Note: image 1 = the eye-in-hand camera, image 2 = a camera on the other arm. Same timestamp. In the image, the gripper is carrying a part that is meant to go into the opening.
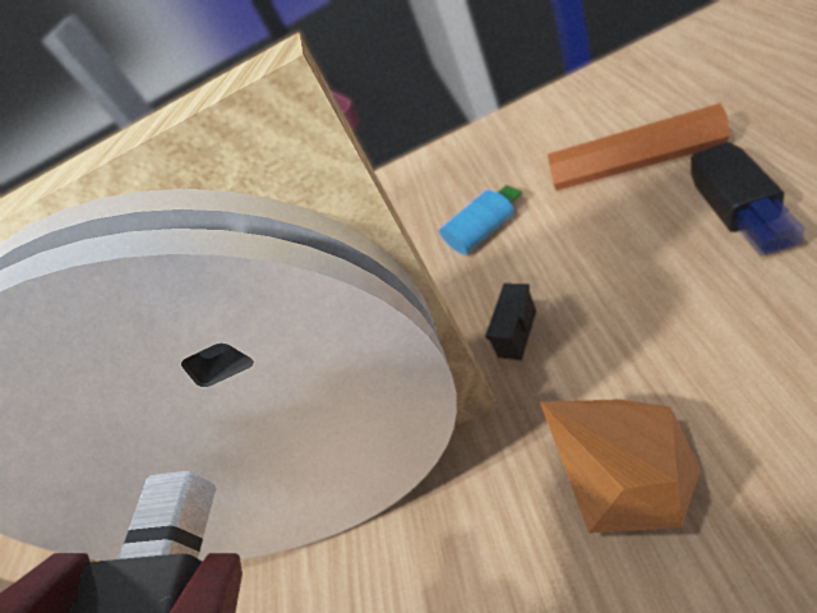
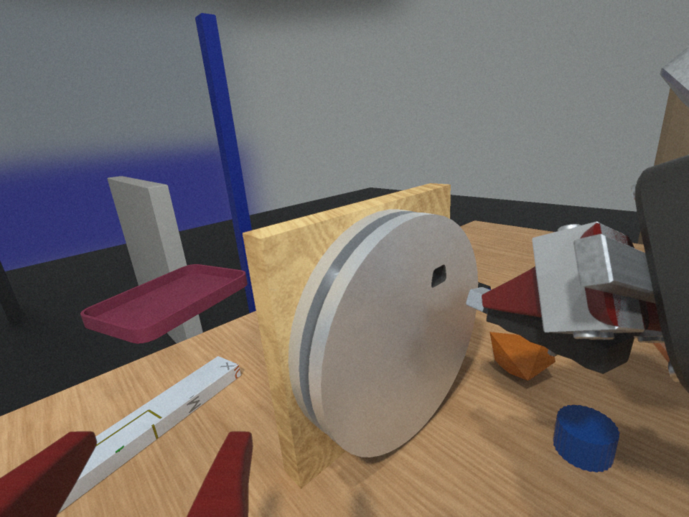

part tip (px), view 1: [179, 481]
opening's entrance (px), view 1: [215, 364]
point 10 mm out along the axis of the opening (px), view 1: [211, 406]
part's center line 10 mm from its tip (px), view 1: [159, 545]
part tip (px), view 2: [475, 295]
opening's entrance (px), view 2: [439, 275]
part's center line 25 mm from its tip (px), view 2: [531, 318]
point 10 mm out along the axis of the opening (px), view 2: [458, 280]
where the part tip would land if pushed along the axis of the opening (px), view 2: [431, 282]
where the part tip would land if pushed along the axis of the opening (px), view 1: [192, 381]
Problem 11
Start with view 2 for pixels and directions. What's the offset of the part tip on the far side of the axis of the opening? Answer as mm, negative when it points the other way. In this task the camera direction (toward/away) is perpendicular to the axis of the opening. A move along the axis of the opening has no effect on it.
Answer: -4.9
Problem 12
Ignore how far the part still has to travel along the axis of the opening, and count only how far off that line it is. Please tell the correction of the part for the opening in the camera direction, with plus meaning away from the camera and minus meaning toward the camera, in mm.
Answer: +4.9 mm
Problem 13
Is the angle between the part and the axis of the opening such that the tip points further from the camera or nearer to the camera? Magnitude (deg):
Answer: 11 degrees further
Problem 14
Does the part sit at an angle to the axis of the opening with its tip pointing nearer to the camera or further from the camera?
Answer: further
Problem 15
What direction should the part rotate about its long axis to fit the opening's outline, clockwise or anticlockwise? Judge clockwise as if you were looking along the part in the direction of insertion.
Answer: anticlockwise
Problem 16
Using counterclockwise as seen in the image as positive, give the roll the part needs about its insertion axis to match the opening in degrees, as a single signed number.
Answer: 9
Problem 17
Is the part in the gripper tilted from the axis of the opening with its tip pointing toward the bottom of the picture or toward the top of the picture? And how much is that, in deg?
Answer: 5 degrees up
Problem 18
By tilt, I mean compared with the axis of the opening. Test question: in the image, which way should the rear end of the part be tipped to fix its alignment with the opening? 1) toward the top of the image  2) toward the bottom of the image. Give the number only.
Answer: 1
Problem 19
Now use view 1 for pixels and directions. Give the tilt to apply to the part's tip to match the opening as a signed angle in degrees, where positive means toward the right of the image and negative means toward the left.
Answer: -10°
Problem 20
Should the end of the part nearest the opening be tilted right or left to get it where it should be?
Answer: left
